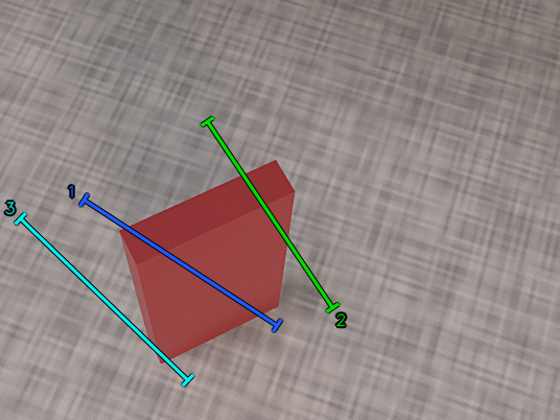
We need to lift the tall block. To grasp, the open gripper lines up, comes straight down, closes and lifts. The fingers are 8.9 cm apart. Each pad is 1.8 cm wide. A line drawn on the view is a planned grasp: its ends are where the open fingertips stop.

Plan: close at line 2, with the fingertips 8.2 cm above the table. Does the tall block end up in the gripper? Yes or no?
Yes
